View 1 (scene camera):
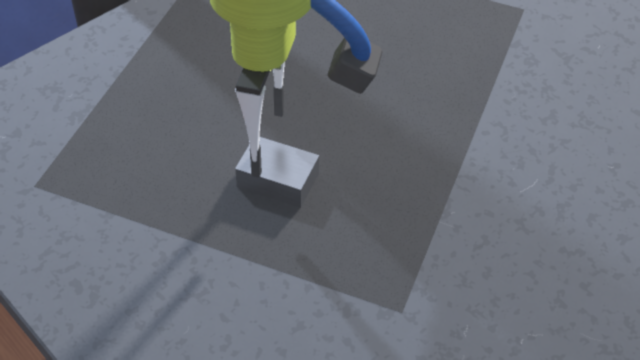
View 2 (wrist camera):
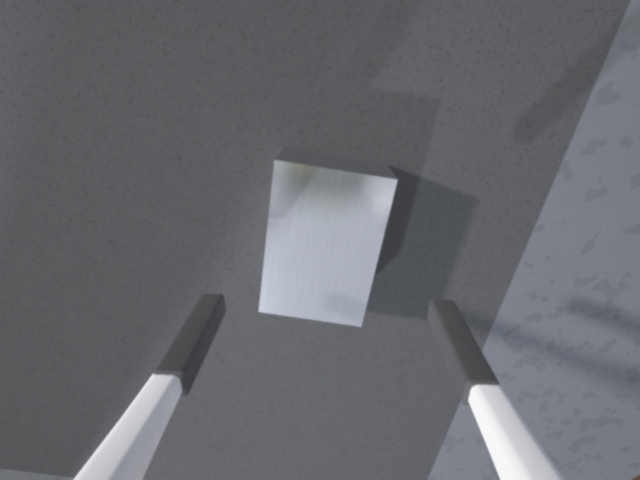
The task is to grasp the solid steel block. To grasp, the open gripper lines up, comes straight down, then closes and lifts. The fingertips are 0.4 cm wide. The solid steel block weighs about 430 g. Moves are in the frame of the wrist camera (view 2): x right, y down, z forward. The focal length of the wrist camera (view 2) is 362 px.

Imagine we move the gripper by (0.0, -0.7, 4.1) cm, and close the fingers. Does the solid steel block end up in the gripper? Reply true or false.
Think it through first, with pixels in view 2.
Open fingertips: (252, 269) and (398, 273)
Their height above the table: 0.7 cm
Way in: clear.
The fingers overlap it by 1.7 cm from their tips.
Width at the pads: 4.0 cm
Once gripped, the pads press on it about 5° from head-on.
Weight: about 430 g
Center of mass: (322, 237), 1.7 cm horizontally from the middle of where it's gripped
The pads can hold that.
Answer: true

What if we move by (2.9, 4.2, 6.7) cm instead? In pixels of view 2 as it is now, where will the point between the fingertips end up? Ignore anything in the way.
(383, 367)
